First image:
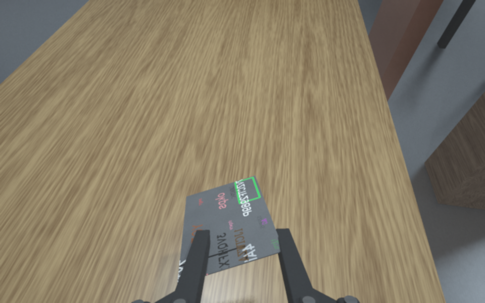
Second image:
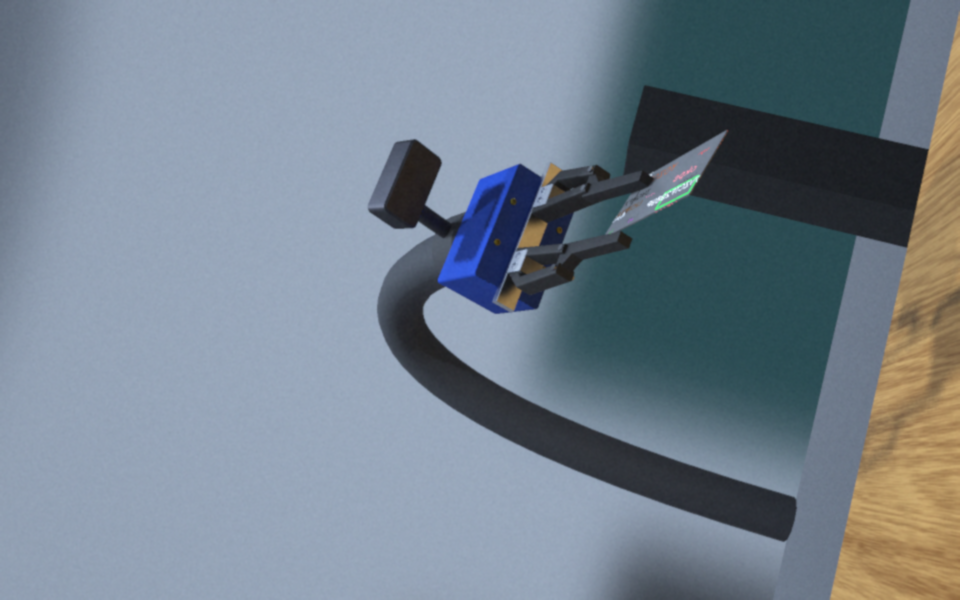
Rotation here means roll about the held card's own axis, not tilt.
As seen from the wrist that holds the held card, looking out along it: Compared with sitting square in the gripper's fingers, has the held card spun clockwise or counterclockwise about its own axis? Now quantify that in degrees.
Counterclockwise, 15 deg
